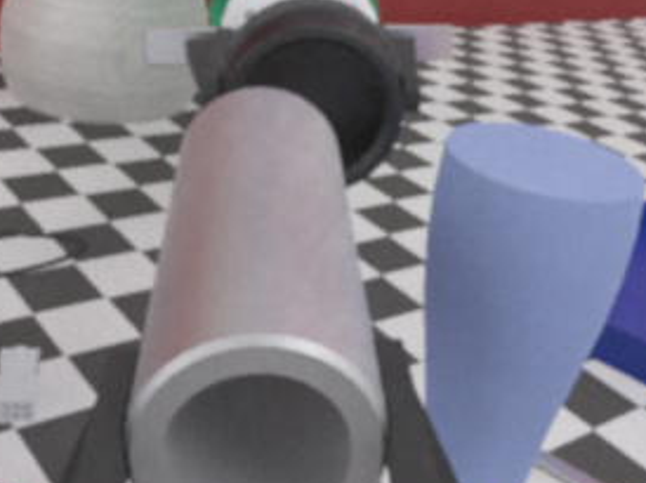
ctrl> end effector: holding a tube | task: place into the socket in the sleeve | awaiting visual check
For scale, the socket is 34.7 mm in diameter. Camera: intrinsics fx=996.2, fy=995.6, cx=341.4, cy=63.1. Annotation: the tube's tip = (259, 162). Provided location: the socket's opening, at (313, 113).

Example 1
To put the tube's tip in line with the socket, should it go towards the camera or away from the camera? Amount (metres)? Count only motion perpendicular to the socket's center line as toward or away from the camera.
0.0014 m towards

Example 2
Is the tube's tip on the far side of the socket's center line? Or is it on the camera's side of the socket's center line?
far side

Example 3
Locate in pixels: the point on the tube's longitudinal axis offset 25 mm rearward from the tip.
(259, 215)

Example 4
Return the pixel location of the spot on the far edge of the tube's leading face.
(264, 233)

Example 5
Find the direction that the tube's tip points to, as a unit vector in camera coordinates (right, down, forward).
[-0.07, -0.31, 0.95]

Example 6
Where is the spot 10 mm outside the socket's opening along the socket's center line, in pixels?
(316, 129)

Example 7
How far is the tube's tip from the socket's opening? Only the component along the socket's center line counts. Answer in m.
0.0234 m

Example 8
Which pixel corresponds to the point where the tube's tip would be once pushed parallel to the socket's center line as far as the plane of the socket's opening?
(260, 122)
